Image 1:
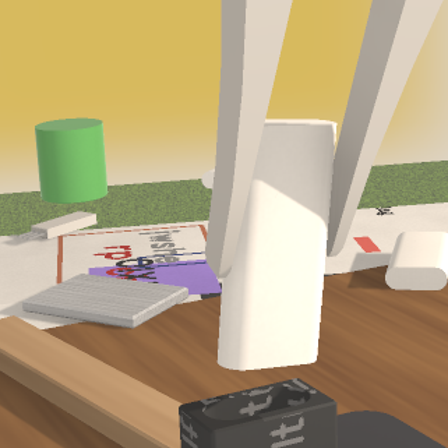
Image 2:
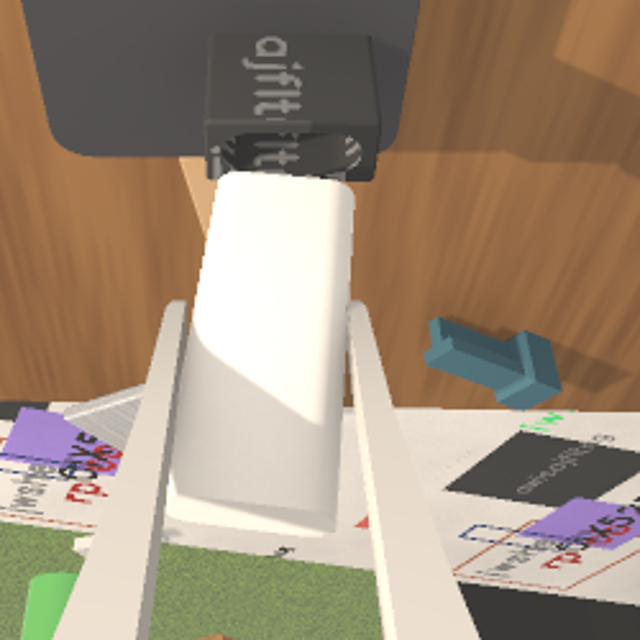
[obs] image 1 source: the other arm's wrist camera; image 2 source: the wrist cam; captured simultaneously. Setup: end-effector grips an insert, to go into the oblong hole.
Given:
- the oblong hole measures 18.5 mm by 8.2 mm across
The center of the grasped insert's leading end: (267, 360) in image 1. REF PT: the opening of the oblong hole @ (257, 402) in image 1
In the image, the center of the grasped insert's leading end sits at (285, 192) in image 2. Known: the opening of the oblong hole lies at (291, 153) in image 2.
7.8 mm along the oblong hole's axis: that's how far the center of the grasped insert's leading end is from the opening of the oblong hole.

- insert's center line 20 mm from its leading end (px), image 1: (276, 236)
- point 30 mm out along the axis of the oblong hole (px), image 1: (250, 222)
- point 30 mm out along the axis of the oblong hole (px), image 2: (297, 372)
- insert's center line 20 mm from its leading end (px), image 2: (267, 342)
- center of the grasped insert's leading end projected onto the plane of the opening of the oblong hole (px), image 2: (284, 143)
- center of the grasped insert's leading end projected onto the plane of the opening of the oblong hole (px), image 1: (268, 406)
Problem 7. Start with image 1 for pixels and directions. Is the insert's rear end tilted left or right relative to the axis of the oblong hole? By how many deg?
5.8° right
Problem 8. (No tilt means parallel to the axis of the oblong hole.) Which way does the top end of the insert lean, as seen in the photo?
Right
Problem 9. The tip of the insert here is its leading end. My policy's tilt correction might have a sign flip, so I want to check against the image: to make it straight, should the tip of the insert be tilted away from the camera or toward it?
The tip should be tilted away from the camera.
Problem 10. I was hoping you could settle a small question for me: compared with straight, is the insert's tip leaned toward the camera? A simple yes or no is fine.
Yes
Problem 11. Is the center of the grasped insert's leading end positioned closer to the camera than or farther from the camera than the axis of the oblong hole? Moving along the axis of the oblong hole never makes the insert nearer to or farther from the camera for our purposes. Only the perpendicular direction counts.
closer
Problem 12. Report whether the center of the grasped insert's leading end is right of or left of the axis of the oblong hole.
right
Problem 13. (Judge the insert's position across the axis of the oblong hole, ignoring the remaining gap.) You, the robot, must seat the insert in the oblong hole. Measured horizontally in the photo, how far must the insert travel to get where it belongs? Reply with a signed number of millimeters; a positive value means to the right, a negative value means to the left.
-1.9 mm
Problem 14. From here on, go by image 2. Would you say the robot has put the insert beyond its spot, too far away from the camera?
No
